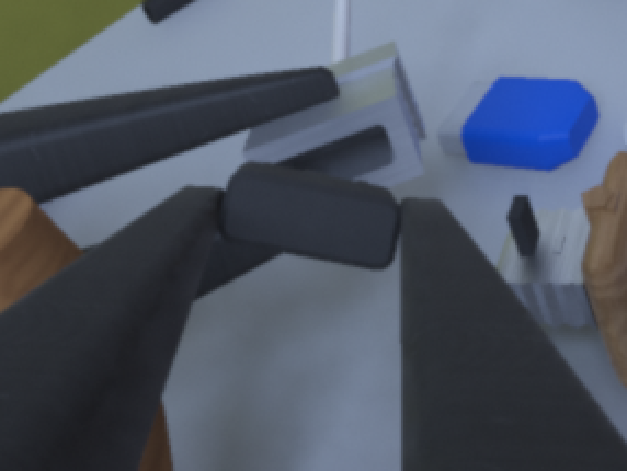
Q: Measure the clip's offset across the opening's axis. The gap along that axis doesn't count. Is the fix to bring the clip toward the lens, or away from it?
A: Toward the lens, 2.9 mm.
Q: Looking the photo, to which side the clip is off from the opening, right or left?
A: Left
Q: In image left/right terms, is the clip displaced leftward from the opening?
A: Yes
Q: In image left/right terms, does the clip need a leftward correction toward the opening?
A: No
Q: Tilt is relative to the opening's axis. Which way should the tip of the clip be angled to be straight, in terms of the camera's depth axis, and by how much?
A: Toward the camera, 14°
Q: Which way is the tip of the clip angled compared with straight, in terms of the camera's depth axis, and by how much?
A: Away from the camera, 14°
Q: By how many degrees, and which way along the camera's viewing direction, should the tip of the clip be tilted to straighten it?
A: 14° toward the camera
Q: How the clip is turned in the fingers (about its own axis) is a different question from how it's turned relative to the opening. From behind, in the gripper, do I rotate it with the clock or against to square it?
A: against
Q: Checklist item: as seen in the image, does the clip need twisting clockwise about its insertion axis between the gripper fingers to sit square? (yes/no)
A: No
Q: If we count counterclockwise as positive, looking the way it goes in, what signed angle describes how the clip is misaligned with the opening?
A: -32°
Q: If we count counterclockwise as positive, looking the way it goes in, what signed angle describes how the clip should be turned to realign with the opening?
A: 32°
